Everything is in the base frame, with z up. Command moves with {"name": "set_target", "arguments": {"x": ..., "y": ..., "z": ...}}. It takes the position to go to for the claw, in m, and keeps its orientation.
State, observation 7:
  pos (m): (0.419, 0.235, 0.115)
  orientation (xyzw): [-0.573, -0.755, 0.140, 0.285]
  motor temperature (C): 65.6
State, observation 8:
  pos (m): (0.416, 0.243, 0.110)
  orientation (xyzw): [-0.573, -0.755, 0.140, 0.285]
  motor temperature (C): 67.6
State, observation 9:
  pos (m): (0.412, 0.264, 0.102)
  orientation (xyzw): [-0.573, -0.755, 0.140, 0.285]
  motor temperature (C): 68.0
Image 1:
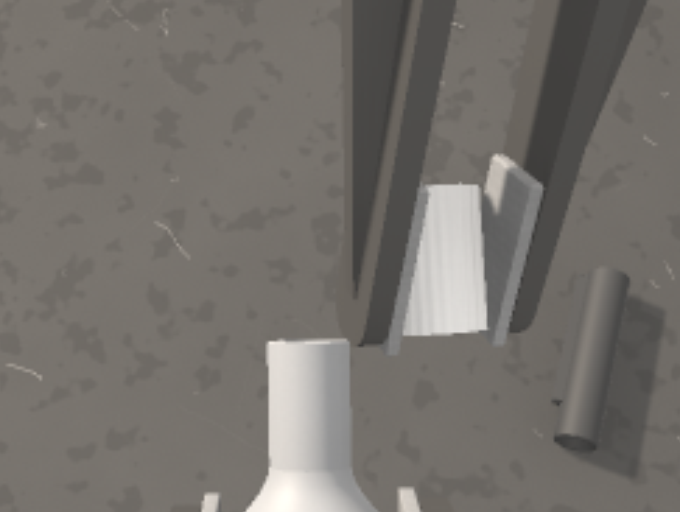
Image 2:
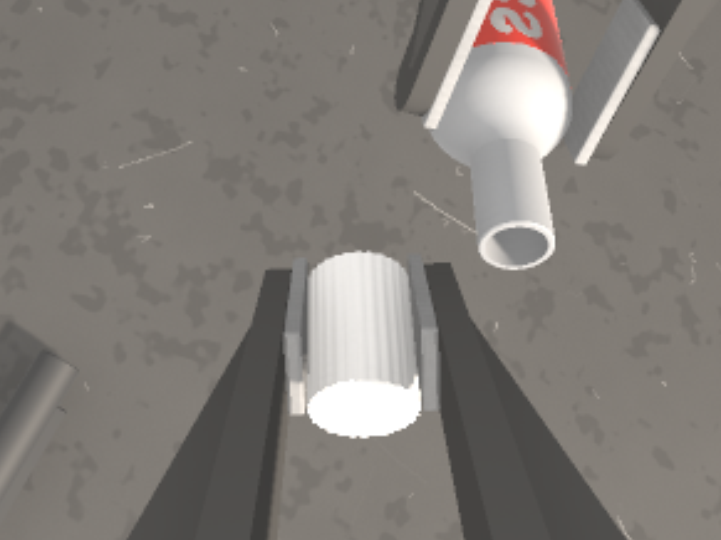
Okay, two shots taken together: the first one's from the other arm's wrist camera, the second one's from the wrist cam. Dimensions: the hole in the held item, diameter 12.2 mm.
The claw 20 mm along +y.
{"name": "set_target", "arguments": {"x": 0.412, "y": 0.284, "z": 0.102}}
